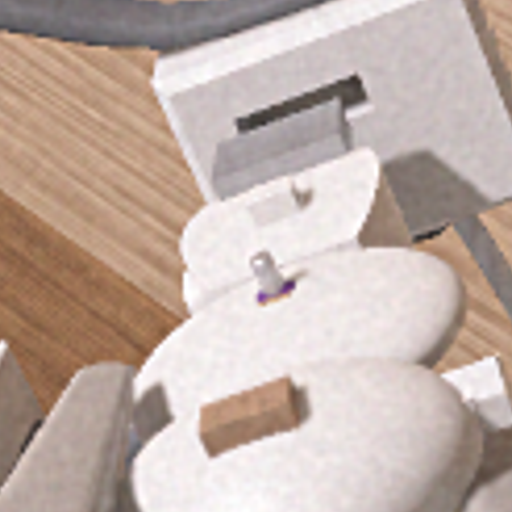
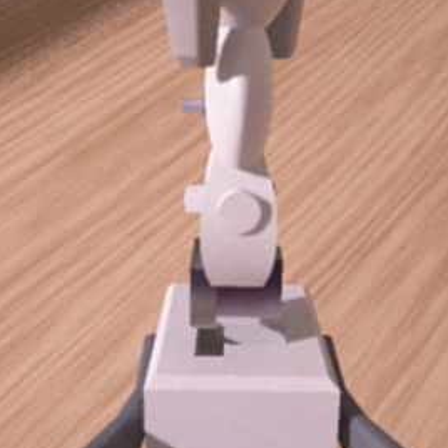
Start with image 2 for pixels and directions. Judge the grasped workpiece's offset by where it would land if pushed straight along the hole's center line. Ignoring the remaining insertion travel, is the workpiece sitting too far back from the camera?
No.

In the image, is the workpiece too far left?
Yes

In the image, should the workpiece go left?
No

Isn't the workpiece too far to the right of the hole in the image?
No
